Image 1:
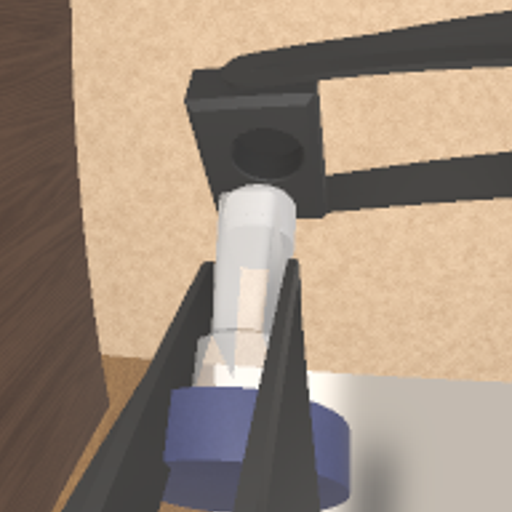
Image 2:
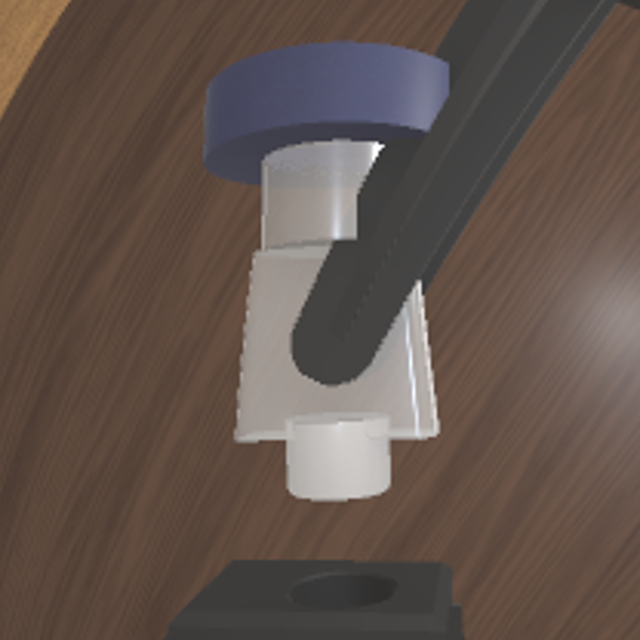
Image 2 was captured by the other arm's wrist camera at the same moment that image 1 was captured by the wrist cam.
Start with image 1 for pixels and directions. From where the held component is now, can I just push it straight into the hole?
Yes. It's lined up and straight, so guide it straight in.
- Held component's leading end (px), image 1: [260, 207]
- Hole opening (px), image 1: [267, 156]
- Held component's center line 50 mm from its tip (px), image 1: [244, 387]
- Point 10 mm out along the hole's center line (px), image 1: [264, 182]
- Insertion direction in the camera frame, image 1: [0.01, -0.86, 0.52]
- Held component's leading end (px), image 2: [339, 489]
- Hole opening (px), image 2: [342, 588]
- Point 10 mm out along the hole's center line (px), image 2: [339, 537]
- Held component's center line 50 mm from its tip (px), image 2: [335, 212]
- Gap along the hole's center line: 19.0 mm
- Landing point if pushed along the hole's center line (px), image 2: [343, 588]
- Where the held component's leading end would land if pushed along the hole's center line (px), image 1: [266, 155]
